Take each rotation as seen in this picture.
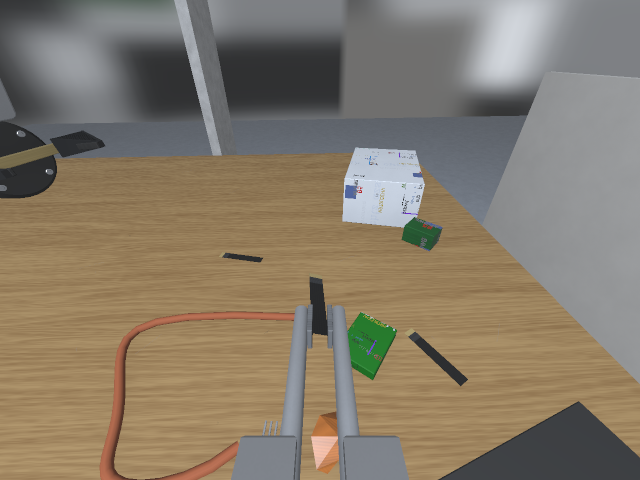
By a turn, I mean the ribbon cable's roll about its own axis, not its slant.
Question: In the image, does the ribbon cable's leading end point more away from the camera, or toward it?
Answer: away
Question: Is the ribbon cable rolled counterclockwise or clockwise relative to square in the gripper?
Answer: clockwise
